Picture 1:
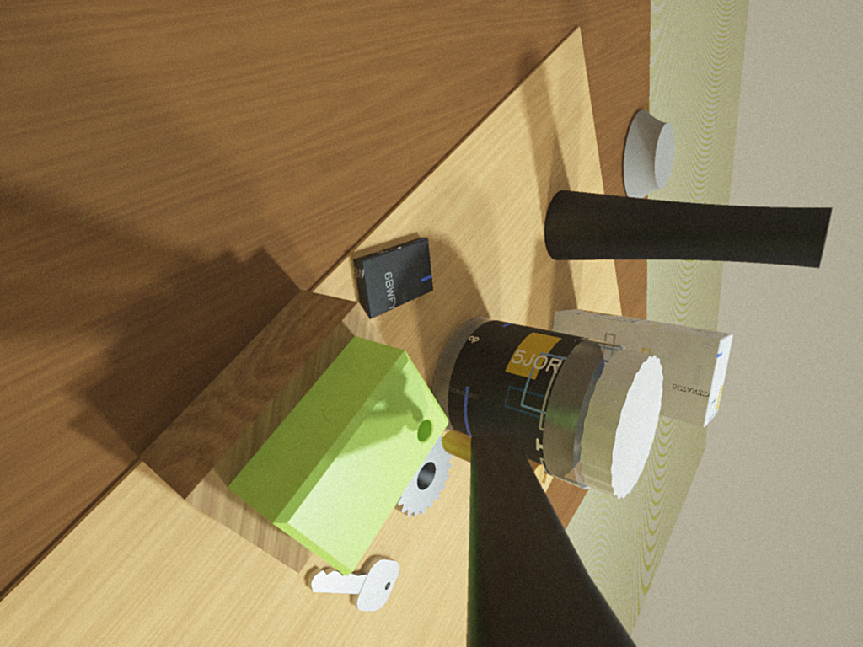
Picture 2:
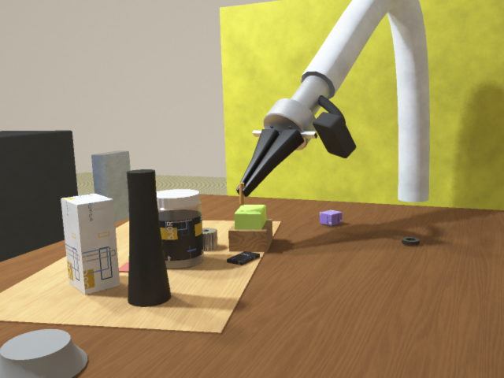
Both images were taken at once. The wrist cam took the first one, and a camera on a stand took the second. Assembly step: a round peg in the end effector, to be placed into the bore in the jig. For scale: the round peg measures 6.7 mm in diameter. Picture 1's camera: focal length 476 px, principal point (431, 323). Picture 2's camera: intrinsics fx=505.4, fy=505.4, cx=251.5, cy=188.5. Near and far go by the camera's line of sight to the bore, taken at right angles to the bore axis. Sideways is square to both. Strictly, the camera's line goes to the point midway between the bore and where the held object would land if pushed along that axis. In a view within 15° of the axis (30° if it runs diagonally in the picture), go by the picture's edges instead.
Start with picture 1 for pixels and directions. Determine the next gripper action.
It's lined up and straight, so push it straight in.
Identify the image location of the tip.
(444, 438)
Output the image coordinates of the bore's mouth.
(425, 430)
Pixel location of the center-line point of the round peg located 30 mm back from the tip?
(537, 477)
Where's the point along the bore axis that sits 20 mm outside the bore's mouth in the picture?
(480, 453)
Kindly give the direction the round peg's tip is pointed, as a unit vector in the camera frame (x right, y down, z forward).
[-0.76, -0.17, 0.63]
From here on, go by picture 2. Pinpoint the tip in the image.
(242, 205)
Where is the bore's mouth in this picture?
(242, 210)
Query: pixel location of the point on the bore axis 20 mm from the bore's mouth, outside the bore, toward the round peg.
(242, 196)
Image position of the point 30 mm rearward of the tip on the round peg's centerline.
(241, 183)
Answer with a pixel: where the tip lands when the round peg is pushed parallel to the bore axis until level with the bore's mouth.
(242, 210)
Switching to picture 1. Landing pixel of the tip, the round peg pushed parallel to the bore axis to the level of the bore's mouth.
(425, 430)
